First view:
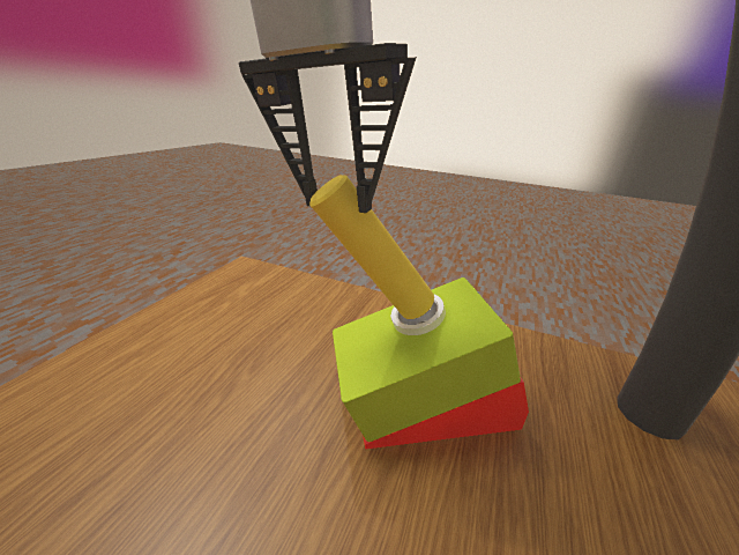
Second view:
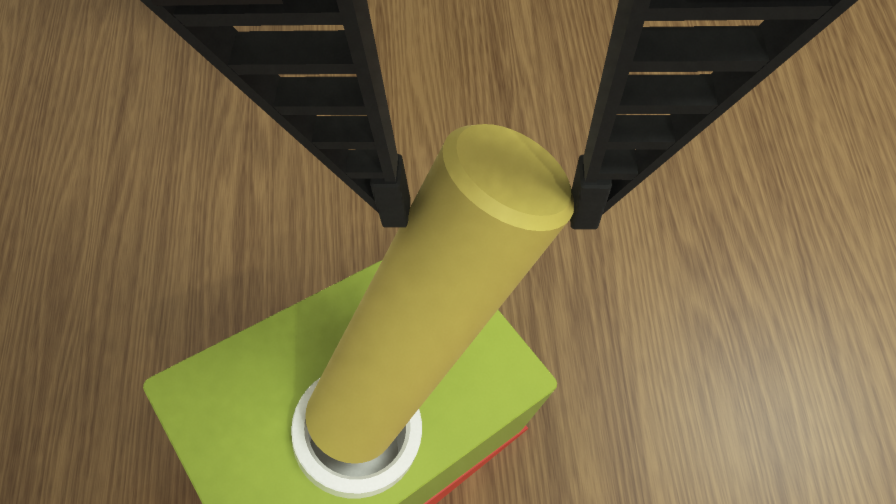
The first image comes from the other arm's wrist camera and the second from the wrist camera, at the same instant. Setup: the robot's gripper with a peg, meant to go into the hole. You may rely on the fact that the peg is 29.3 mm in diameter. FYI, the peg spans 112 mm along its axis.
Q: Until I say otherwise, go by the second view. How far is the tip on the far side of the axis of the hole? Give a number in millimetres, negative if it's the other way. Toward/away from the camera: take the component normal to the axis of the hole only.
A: -0.2

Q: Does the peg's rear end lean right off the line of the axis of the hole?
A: yes

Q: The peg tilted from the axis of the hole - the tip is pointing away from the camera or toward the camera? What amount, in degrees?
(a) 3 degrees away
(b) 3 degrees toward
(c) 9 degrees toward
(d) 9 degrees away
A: c

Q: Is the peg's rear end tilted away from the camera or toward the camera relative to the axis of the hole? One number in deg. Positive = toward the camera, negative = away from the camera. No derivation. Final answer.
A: -9
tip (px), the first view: [418, 305]
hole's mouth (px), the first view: [416, 309]
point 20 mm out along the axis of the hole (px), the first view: [409, 289]
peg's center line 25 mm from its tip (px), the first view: [401, 283]
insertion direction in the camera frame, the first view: [0.33, 0.80, 0.51]
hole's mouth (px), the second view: [358, 425]
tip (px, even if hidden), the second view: [349, 421]
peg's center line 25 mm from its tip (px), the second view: [374, 382]
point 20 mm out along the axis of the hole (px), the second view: [361, 403]
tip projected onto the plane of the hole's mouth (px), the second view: [349, 425]
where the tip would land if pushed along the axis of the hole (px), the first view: [420, 309]

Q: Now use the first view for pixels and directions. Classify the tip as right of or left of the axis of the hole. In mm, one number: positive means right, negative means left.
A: 2.4

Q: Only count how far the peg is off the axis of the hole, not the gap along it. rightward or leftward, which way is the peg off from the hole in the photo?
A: rightward
